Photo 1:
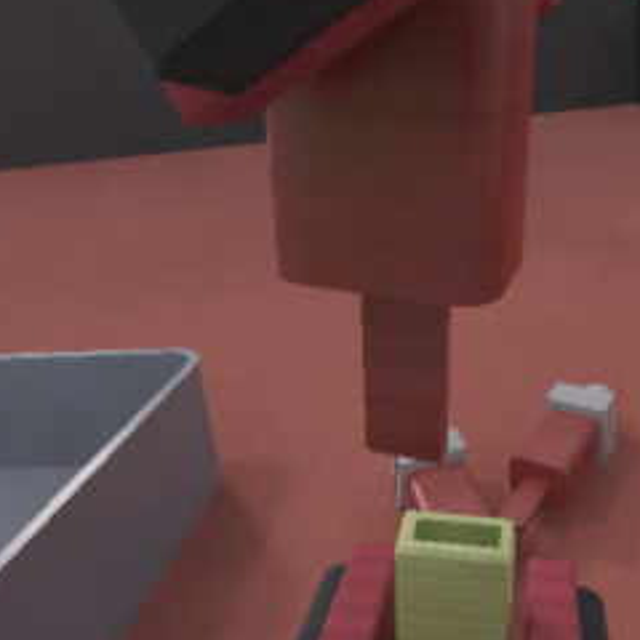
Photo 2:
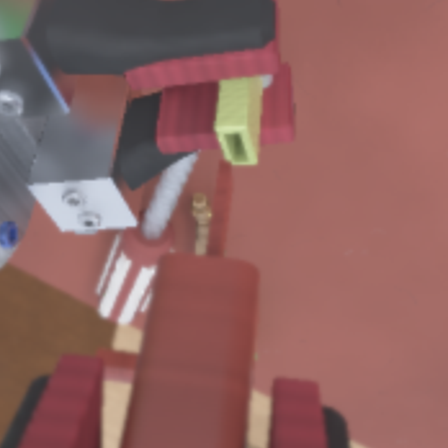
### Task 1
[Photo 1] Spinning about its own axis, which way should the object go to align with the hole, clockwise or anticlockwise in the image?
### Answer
It should go anticlockwise.
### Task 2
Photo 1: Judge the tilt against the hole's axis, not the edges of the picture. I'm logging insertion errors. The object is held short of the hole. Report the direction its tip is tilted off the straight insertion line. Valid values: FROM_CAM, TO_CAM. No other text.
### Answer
FROM_CAM
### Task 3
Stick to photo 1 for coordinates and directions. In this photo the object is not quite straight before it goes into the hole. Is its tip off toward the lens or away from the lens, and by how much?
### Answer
Away from the lens, 2°
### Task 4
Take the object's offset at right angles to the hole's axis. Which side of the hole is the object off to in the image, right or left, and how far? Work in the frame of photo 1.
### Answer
Left, 4.4 mm
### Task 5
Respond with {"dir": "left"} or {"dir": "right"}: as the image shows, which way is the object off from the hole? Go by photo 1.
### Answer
{"dir": "left"}
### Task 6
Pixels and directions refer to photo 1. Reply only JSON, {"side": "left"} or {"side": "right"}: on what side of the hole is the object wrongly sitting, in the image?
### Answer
{"side": "left"}
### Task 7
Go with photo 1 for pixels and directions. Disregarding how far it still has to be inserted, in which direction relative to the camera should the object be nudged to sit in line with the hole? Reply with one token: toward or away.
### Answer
toward
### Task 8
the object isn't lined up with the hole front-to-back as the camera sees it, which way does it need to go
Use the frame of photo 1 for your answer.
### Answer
forward, toward the camera
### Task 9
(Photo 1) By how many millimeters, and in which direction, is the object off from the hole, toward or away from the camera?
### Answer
0.7 mm away from the camera
